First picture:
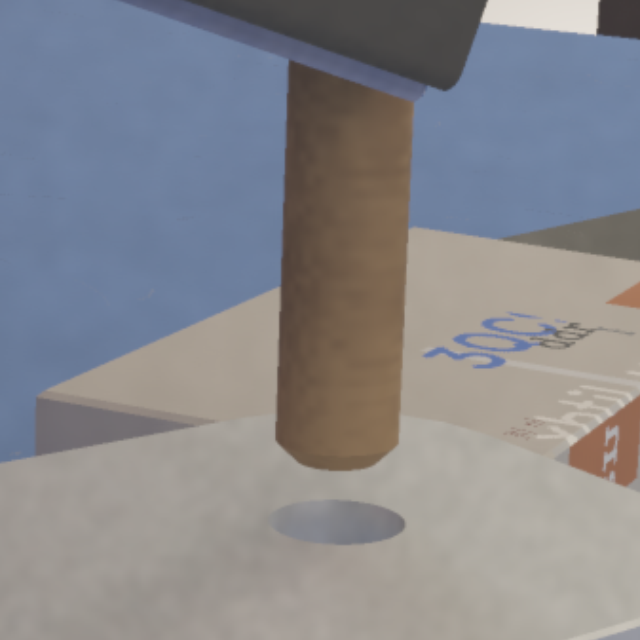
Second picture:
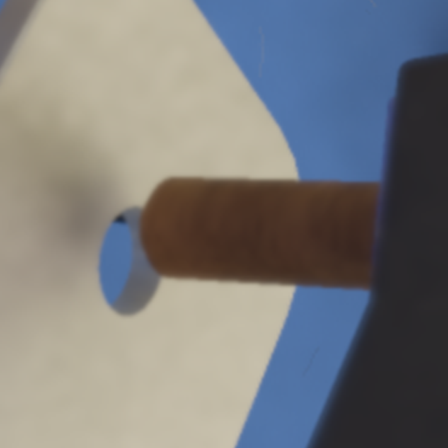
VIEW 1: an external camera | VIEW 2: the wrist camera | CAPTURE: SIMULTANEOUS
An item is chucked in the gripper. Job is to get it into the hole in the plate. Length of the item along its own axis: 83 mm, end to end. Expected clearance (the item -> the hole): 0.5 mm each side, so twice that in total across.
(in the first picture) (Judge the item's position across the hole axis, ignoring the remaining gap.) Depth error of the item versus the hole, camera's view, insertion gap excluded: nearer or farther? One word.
farther
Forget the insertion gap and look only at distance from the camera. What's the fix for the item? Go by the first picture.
Move it toward the camera.
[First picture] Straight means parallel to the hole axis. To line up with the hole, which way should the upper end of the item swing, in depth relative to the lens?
Toward the lens
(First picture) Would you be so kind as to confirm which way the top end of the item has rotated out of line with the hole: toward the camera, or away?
Away
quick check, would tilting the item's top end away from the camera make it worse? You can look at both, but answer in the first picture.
yes
